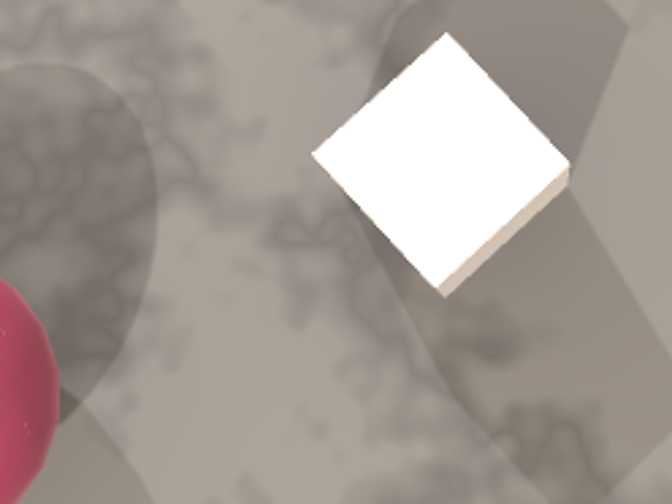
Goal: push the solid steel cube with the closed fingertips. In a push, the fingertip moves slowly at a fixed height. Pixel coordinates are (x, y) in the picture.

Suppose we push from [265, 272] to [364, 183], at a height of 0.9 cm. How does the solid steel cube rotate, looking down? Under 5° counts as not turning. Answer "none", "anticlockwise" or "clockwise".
clockwise
